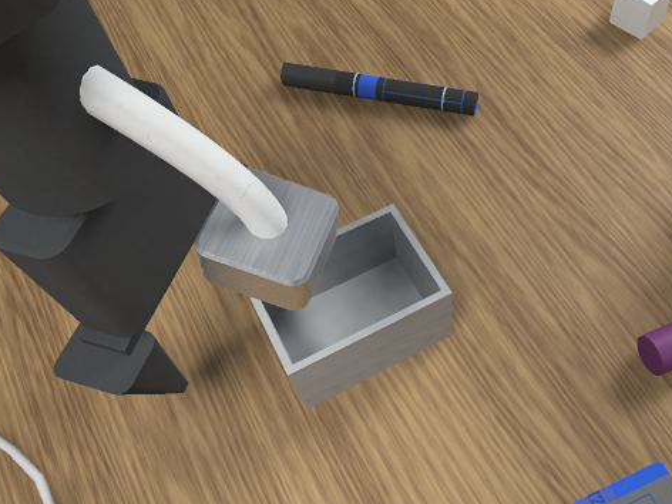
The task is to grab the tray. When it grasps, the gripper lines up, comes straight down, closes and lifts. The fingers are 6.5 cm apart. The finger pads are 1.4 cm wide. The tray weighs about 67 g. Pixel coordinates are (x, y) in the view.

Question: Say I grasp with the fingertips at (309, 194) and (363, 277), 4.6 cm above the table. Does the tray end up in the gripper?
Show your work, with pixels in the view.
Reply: Way in: clear.
The fingers overlap it by 0.4 cm from their tips.
Width at the pads: 0.3 cm
Once gripped, the pads press on it head-on.
Weight: about 67 g
Center of mass: (351, 310), 3.2 cm horizontally from the middle of where it's gripped
The pads can hold that.
Answer: Yes.
